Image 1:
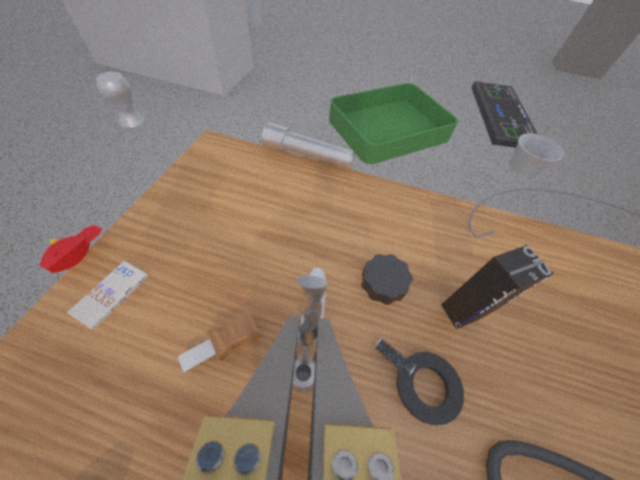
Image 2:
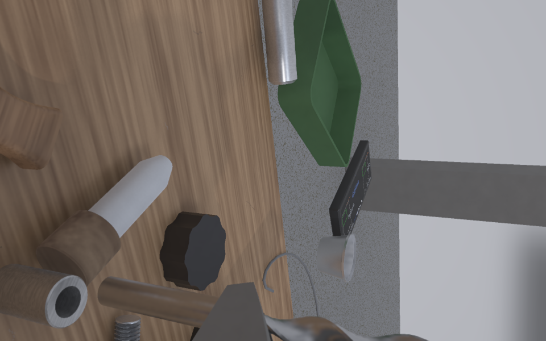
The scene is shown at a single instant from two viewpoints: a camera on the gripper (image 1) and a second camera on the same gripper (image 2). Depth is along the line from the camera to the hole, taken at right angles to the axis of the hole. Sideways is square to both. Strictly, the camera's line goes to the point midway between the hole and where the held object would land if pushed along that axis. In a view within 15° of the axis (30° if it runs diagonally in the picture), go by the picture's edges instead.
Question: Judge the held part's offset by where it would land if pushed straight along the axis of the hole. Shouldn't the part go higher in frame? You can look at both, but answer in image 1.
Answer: No
